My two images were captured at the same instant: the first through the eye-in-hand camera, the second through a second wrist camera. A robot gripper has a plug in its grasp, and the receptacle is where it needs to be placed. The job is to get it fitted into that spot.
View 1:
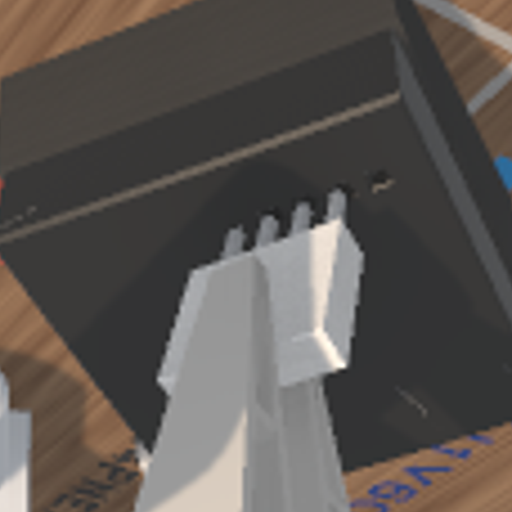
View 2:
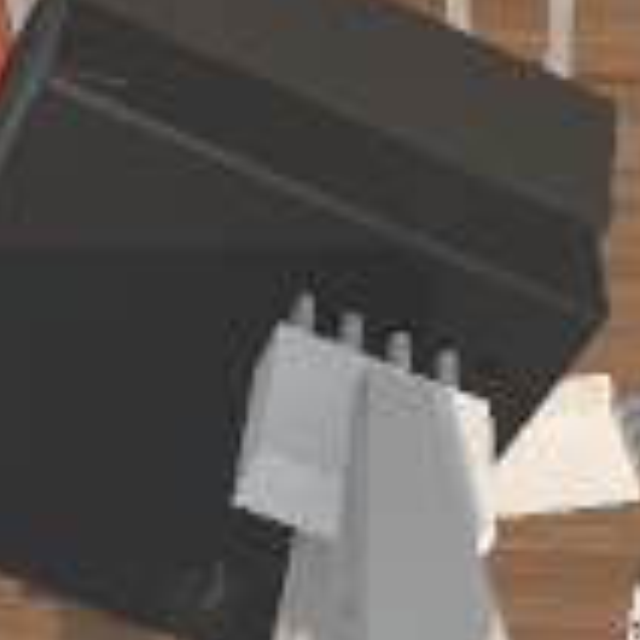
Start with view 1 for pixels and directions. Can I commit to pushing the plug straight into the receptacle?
Not yet. Swing the plug's back end 8° right and 4° away from the camera, pivoting on its leading end. Roll it 4° clockwise, as seen from its back end. Move the plug 5 mm right and 2 mm towards the camera. Then guide it straight in.
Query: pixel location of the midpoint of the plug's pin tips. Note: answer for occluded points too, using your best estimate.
(287, 215)
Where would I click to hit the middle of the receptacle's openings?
(325, 198)
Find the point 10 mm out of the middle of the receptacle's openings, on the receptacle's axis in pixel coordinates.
(327, 247)
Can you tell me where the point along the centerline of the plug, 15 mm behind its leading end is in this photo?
(271, 284)
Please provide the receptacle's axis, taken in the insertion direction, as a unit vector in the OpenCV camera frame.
[0.01, -0.50, 0.86]
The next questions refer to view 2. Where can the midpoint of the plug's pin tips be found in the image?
(376, 330)
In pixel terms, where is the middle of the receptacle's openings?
(423, 344)
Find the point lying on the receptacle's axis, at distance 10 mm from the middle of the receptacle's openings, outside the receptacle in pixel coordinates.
(424, 411)
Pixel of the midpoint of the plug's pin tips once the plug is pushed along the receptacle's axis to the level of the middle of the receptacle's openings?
(376, 323)
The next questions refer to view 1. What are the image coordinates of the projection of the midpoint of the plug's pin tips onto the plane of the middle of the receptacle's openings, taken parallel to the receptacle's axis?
(287, 210)
